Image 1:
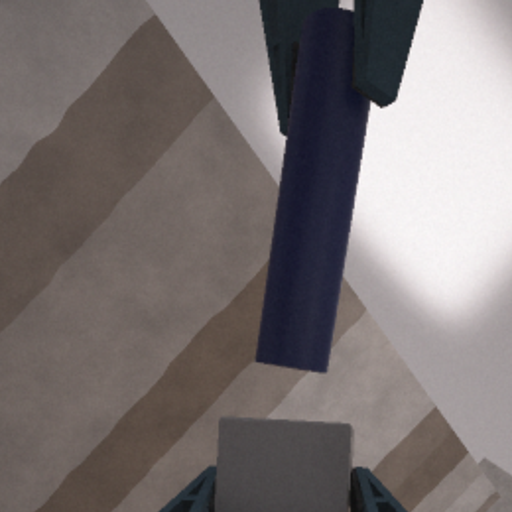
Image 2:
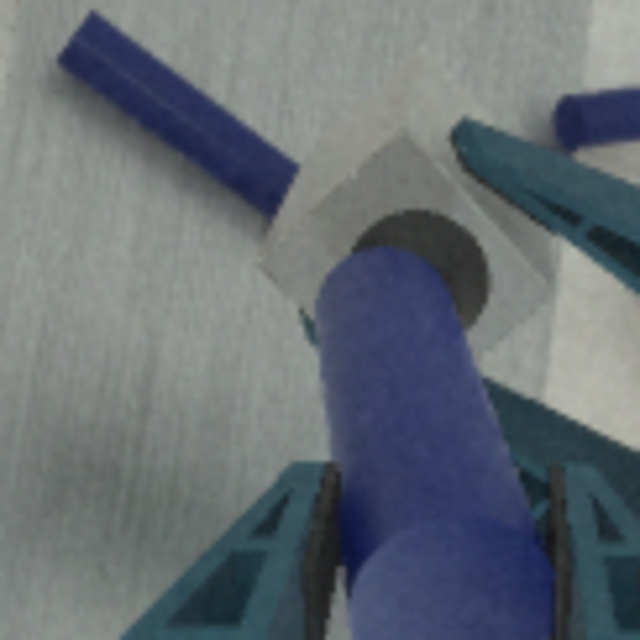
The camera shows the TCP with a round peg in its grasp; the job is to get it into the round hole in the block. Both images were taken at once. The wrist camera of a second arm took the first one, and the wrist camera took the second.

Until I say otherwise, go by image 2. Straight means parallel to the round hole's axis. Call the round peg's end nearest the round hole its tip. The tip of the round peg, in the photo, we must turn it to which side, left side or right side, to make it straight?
right

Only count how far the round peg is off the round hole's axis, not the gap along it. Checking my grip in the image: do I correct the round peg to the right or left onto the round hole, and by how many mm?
Right, 4 mm

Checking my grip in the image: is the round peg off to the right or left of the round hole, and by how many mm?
Left, 4 mm
